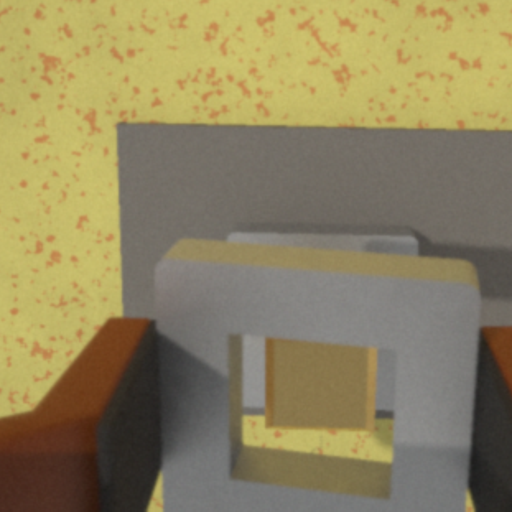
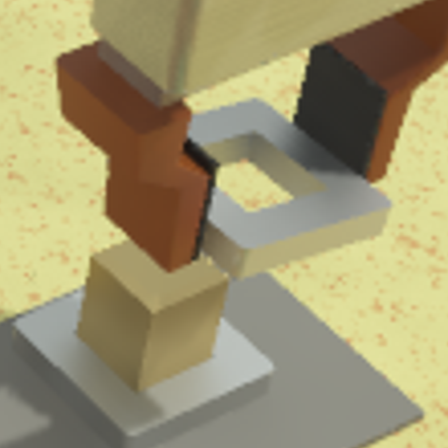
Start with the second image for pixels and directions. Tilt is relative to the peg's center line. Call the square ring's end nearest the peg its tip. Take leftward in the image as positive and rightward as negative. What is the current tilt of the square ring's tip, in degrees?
4°
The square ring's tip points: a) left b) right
a
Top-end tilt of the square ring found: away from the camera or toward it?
The top end is tilted 8° away from the camera.
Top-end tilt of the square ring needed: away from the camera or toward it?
The top end needs tilting 8° toward the camera.
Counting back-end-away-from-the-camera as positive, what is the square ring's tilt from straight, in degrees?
8 degrees
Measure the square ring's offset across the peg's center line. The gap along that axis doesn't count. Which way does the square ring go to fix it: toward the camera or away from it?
Away from the camera, 12.6 mm.
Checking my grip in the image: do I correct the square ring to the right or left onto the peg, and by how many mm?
Left, 15.0 mm
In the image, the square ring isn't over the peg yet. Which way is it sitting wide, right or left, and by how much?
Right, 15.0 mm
